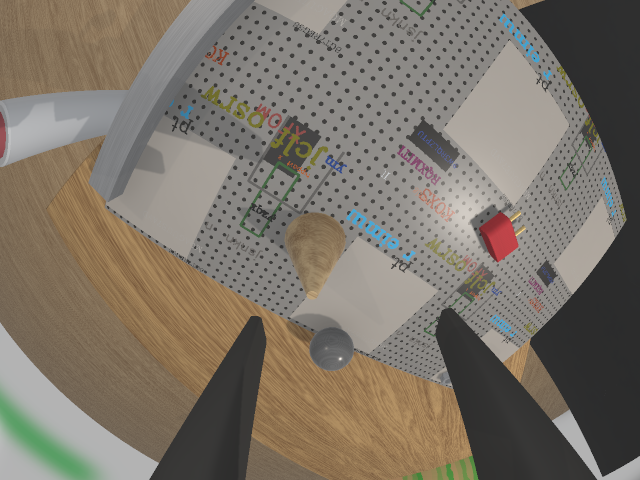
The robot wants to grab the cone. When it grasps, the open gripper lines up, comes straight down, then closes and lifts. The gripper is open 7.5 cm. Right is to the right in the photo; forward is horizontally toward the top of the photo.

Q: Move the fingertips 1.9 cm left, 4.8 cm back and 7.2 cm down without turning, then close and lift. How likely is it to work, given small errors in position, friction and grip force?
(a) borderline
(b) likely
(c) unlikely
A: c

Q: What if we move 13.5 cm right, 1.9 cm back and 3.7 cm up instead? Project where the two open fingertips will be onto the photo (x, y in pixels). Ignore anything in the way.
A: (551, 387) and (620, 351)

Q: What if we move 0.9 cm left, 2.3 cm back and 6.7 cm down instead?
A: (272, 281) and (384, 279)

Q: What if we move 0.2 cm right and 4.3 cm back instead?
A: (279, 385) and (420, 378)

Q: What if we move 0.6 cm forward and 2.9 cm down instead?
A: (273, 279) and (422, 274)
